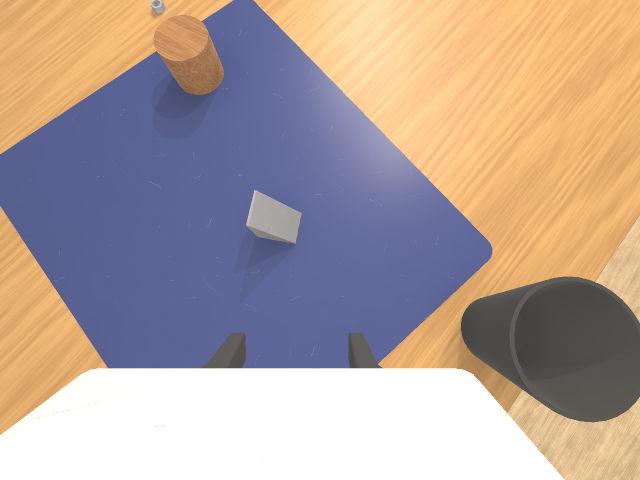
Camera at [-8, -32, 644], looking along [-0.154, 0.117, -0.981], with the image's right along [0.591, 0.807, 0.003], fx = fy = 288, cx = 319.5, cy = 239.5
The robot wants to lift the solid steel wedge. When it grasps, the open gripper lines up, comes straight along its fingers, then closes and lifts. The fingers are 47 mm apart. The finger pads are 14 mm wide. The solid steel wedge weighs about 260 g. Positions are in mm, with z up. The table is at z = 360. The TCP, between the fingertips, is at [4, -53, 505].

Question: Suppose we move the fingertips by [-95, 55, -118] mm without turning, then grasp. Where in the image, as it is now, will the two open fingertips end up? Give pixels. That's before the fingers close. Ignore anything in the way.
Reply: [270, 201] and [320, 201]

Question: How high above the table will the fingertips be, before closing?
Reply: 27 mm

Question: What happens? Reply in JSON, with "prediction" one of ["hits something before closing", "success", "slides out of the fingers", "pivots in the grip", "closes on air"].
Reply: {"prediction": "hits something before closing"}

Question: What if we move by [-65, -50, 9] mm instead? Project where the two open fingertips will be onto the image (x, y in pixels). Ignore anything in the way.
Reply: [64, 294] and [171, 294]

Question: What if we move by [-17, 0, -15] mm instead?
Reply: [235, 313] and [325, 313]

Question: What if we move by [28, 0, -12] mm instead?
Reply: [283, 390] and [380, 391]

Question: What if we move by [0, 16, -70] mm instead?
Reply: [289, 315] and [356, 315]

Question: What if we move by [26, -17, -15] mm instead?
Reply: [253, 407] and [349, 407]

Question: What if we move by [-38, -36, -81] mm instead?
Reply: [203, 315] and [267, 315]

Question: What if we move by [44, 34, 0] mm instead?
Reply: [363, 381] and [468, 381]

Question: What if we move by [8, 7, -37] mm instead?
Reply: [278, 339] and [359, 339]
